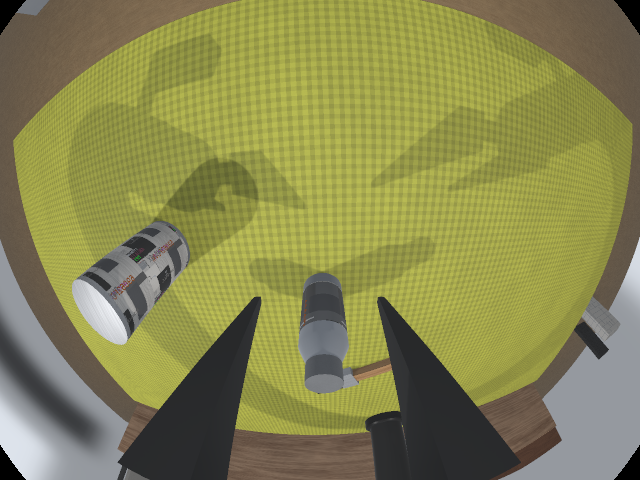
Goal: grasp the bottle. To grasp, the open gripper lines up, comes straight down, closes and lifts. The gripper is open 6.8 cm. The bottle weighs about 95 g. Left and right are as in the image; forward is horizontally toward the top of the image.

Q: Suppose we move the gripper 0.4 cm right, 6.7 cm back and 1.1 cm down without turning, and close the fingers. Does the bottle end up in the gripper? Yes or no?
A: Yes

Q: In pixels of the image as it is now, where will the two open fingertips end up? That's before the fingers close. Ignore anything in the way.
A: (281, 355) and (367, 355)
